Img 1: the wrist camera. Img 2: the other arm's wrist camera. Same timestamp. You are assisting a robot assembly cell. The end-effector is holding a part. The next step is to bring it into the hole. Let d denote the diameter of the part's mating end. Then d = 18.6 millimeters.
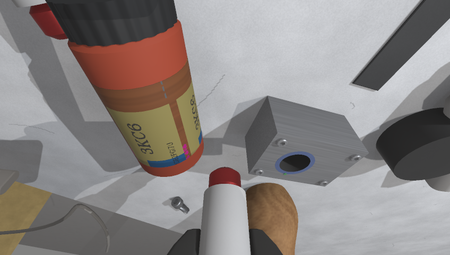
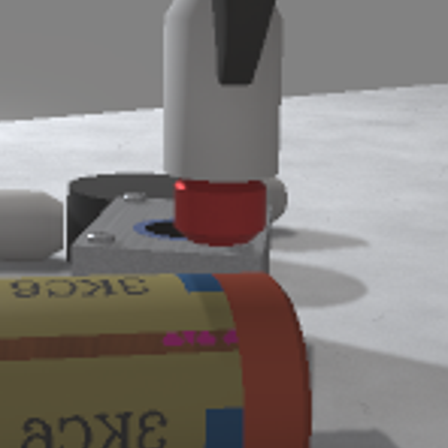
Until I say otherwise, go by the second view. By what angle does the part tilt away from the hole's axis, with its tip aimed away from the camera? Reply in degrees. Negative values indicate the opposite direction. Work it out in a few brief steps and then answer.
If it were straight, the part would be seen about 77° from end-on
It's seen about 77° from end-on
Its tail end leans 77 - 77 = 0°
Answer: 0

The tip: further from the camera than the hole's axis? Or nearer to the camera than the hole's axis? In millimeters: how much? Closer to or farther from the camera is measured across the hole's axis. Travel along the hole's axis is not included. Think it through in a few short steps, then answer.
The second view: tip at [219, 238], hole at [184, 229]
The first view: tip at [224, 173], hole at [294, 163]
Let g be the gap along the axis, d the offset away from the second view's camera, and s the offset to the right in the second view
s ≈ 7.7 mm
In the second view it looks -1.6 mm out along the axis: 0.98 g + 0.21 d = -1.6
In the first view it looks -40.5 mm across the axis (right is positive): 0.82 d - 0.57 s = -40.5
Solving: g = 7.8 mm, d = -44.0 mm
Answer: nearer, 44.0 mm
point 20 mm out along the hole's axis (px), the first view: [303, 193]
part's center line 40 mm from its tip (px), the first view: [224, 248]
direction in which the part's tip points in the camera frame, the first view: [0.00, -0.68, 0.73]
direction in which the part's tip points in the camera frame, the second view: [-0.04, 0.98, 0.22]
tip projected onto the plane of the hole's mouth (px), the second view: [217, 276]
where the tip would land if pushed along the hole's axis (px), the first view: [224, 162]

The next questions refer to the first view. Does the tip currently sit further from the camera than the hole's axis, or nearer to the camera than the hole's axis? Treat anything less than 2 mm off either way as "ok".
nearer

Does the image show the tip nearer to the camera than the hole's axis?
yes
